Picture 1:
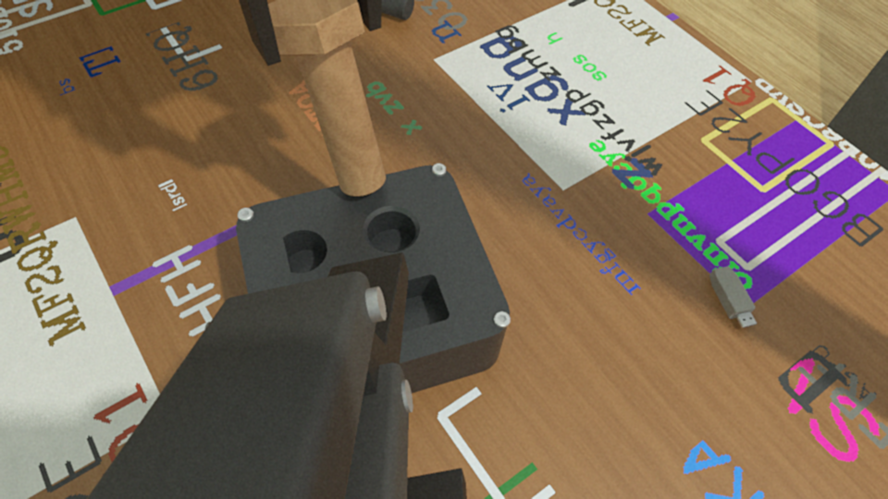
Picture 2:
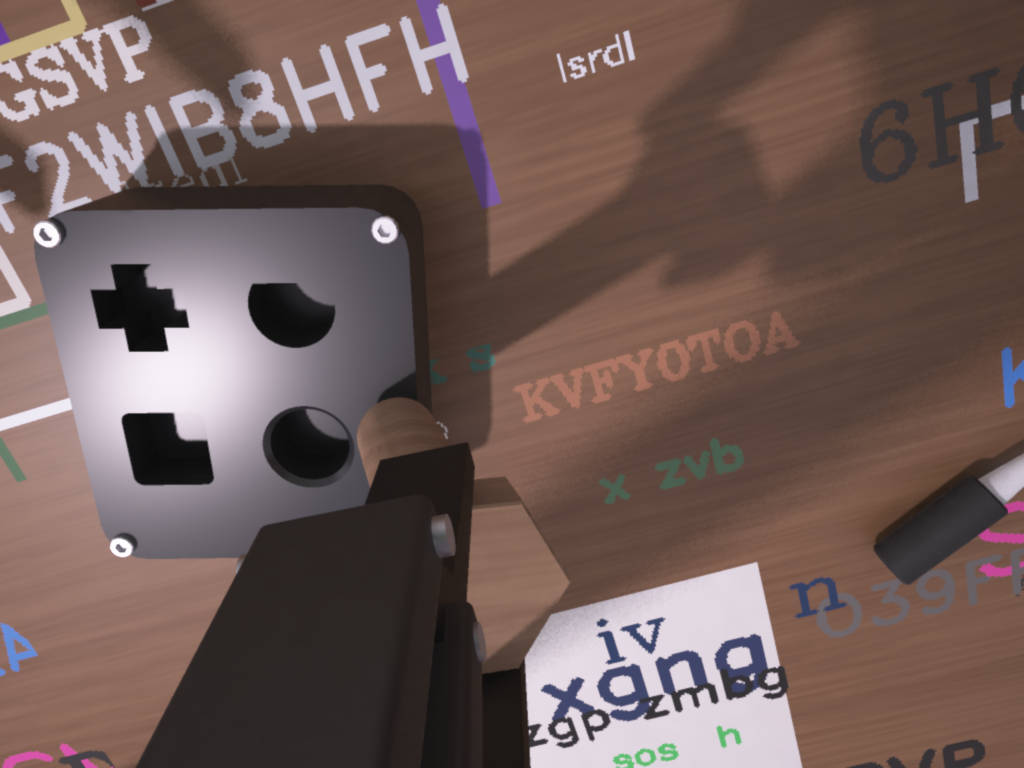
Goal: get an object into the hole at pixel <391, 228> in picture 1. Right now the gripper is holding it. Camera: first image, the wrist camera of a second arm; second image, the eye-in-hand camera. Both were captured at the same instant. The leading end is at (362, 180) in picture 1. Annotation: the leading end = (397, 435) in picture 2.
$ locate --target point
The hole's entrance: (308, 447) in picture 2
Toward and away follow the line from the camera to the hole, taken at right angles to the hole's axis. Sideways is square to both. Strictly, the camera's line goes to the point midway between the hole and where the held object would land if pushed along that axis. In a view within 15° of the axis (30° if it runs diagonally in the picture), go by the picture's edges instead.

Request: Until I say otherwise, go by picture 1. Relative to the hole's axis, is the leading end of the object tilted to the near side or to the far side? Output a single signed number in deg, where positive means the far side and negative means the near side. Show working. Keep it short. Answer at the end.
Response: Leading end at (362, 180)
50 mm back along its center line: (334, 86)
If it were straight, that would be at (353, 102)
The difference has a component of 20.8 px to the far side
At about 1.73 px/mm, that's 20.8 / 1.73 = 12.0 mm
Its back end leans asin(12.0 / 50) = 14° that way, so its leading end points to the near side
Answer: -14
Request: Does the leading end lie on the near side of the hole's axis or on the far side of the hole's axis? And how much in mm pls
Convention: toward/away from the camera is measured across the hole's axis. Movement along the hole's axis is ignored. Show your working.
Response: Picture 1: leading end at (362, 180), hole at (391, 228)
Picture 2: leading end at (397, 435), hole at (308, 447)
Let g be the gap along the axis, d the offset away from picture 1's camera, and s the offset to the right in picture 1
s ≈ -11.3 mm
In picture 1 it looks 23.3 mm out along the axis: 0.57 g + 0.82 d + 0.03 s = 23.3
In picture 2 it looks -12.8 mm out along the axis: 0.5 g - 0.26 d + 0.83 s = -12.8
Solving: g = 6.0 mm, d = 24.7 mm
Answer: 24.7 mm to the far side
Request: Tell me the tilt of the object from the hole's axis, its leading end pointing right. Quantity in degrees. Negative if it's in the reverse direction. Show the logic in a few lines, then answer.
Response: Leading end at (362, 180)
50 mm back along its center line: (334, 86)
If it were straight, that would be at (353, 102)
The difference has a component of 18.6 px left
At about 2.47 px/mm, that's 18.6 / 2.47 = 7.5 mm
Its back end leans asin(7.5 / 50) = 9° that way, so its leading end points right
Answer: 9
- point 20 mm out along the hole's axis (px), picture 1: (389, 202)
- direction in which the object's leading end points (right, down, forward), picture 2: [-0.27, -0.28, 0.92]
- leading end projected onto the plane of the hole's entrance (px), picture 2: (399, 426)
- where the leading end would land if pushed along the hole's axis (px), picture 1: (363, 188)
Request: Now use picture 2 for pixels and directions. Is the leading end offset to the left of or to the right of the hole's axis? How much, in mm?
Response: 21.7 mm right
